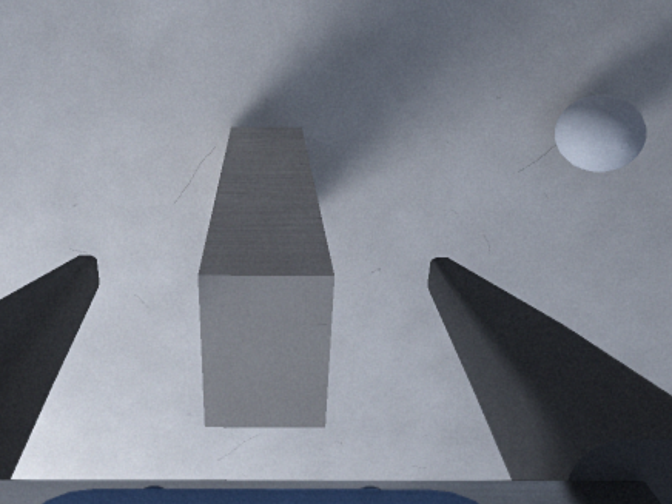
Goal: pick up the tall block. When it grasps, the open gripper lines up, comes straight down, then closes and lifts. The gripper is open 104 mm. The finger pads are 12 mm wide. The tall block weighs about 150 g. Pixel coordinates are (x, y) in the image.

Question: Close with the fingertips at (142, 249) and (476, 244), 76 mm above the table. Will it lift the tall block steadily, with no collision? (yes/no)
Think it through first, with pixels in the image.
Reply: Way in: clear.
The fingers overlap it by 40 mm from their tips.
Width at the pads: 36 mm
Once gripped, the pads press on it head-on.
Weight: about 150 g
Center of mass: (265, 238), 7 mm horizontally from the middle of where it's gripped
The pads can hold that.
Answer: yes
